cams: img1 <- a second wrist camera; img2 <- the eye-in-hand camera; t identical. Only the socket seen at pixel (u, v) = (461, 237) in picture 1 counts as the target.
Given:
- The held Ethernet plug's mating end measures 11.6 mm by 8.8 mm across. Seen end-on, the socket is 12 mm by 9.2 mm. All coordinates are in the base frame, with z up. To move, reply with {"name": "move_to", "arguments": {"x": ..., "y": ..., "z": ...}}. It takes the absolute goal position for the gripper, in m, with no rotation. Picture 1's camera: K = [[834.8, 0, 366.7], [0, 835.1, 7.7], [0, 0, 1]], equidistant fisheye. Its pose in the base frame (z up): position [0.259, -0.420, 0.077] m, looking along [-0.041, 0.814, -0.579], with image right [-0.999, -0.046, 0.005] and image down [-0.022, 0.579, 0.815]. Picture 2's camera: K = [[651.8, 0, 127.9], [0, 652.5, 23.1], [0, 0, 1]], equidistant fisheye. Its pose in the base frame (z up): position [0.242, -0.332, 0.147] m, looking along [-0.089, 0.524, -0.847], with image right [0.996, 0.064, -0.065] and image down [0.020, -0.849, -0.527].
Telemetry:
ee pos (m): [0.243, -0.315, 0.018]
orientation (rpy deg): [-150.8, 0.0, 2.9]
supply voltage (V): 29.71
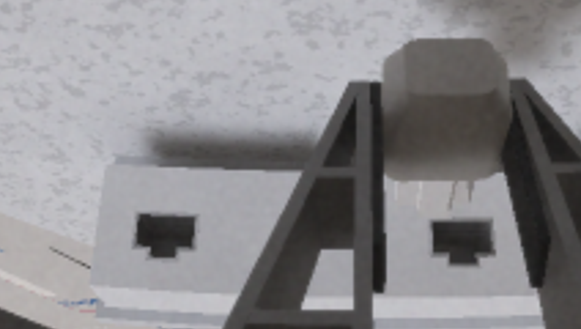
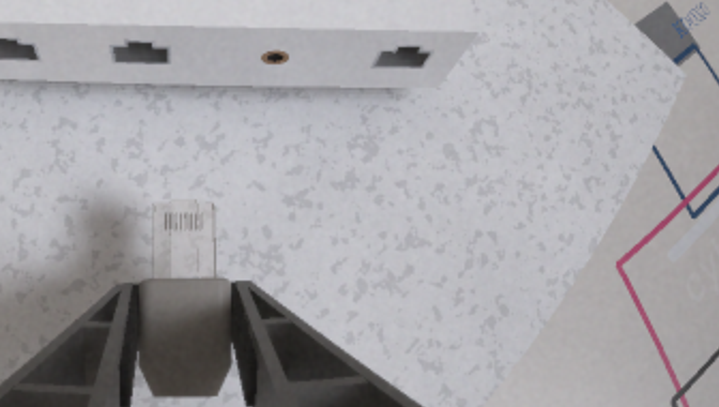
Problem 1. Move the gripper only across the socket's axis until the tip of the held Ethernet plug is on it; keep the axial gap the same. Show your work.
Now at [0.243, -0.315, 0.018]
Move by [-0.010, 0.000, -0.004]
x: 0.243 - 0.010 = 0.233
y: -0.315 + 0.000 = -0.315
z: 0.018 - 0.004 = 0.014
=> {"name": "move_to", "arguments": {"x": 0.233, "y": -0.315, "z": 0.014}}
